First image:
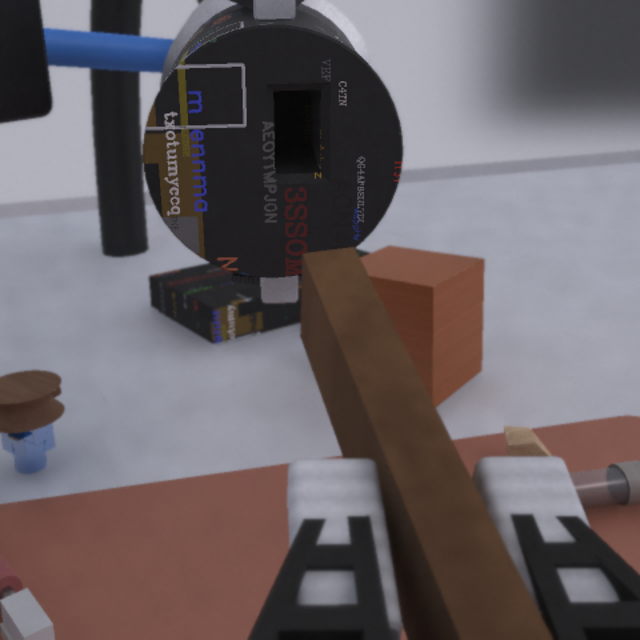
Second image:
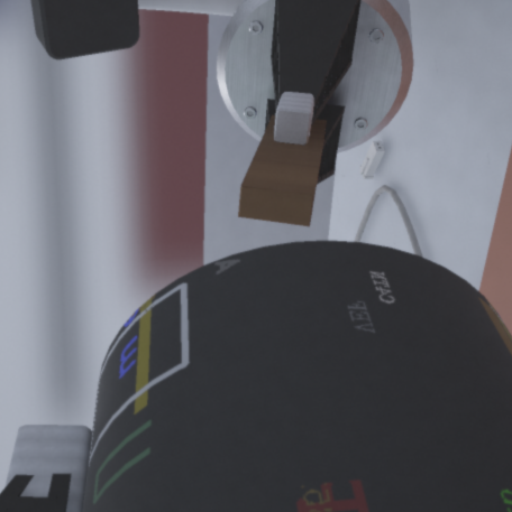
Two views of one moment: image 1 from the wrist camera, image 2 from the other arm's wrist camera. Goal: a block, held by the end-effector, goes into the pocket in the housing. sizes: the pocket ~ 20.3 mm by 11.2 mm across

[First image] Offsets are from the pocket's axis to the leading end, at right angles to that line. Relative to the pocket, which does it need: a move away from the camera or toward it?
toward
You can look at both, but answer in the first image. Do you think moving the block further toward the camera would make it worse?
No
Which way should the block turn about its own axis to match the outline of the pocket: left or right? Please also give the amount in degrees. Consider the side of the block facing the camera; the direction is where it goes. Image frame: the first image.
1 degree right
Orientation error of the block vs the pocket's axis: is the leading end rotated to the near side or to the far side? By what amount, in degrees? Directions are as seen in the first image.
16 degrees to the near side
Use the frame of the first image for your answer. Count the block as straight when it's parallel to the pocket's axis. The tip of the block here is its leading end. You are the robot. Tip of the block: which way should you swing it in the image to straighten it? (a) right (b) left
a
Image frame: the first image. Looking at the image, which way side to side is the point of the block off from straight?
Left
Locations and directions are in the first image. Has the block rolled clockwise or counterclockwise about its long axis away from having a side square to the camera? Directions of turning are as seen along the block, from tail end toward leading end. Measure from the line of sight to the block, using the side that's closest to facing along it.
Clockwise
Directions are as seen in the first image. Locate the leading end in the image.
[325, 291]
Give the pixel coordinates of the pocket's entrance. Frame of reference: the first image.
[298, 134]
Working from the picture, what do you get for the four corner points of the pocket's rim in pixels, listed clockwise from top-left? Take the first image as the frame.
[273, 92], [321, 91], [321, 174], [275, 176]
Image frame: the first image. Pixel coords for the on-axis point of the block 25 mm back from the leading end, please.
[372, 402]
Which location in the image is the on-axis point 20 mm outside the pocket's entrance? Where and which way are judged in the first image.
[304, 156]
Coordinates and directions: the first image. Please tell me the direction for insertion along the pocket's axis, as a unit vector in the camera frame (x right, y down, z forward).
[-0.01, -0.36, 0.93]
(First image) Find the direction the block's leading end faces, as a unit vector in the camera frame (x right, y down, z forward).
[-0.18, -0.57, 0.80]
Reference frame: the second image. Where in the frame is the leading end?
[275, 206]
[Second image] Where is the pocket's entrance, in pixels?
[258, 425]
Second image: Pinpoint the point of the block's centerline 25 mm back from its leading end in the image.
[285, 172]
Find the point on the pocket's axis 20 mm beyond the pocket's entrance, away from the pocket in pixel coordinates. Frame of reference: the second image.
[246, 337]
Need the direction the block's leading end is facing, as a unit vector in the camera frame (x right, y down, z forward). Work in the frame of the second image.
[-0.28, 0.41, -0.87]
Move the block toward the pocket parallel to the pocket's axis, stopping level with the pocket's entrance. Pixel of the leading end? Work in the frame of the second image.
[326, 426]
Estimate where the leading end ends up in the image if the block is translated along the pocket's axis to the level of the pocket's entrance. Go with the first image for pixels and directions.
[298, 178]
